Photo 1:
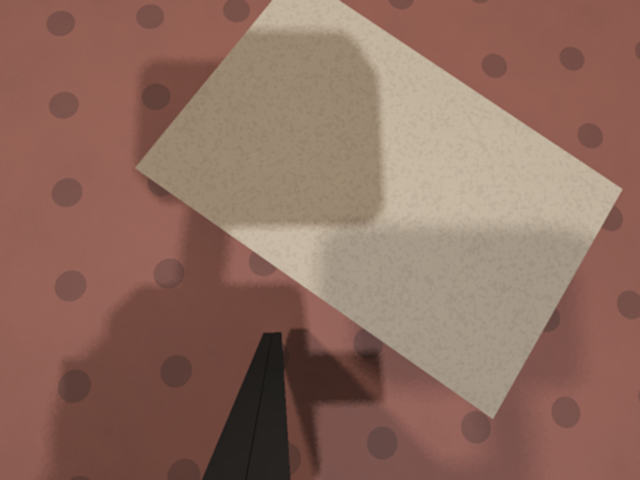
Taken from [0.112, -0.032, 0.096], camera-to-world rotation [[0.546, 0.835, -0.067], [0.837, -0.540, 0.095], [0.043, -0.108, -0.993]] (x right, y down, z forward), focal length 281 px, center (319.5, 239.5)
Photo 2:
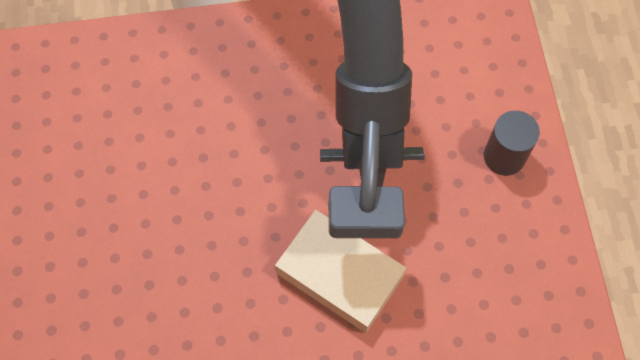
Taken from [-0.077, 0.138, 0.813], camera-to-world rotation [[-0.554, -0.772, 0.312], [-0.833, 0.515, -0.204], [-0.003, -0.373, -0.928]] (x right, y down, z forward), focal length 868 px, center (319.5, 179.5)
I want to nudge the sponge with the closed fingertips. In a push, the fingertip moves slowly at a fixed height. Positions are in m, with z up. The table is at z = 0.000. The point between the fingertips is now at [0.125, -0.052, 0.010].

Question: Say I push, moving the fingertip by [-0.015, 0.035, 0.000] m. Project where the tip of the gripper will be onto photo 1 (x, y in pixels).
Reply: [344, 240]

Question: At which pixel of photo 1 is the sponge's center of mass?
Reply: [373, 194]

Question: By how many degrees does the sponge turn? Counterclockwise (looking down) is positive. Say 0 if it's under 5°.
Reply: 0
